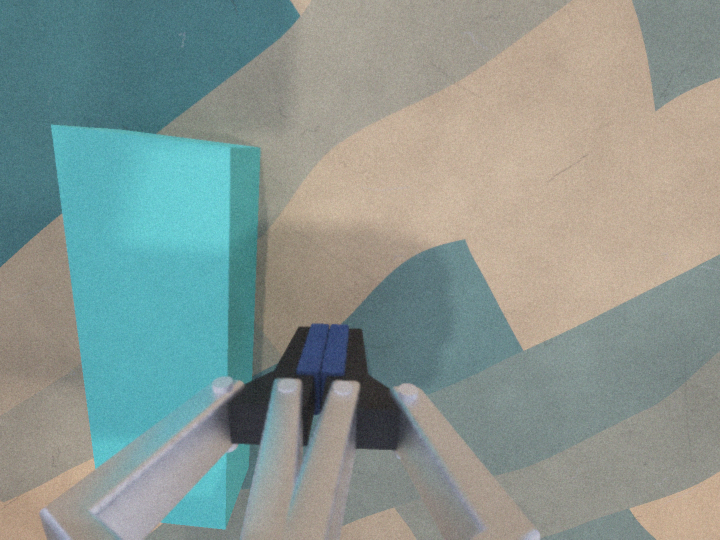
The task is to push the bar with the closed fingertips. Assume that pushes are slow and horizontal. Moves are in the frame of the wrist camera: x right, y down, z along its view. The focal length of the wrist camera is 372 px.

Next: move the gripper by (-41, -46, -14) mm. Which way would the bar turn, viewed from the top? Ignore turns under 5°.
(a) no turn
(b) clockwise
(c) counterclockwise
c

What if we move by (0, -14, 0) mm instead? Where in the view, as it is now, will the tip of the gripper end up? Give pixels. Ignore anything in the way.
(329, 299)
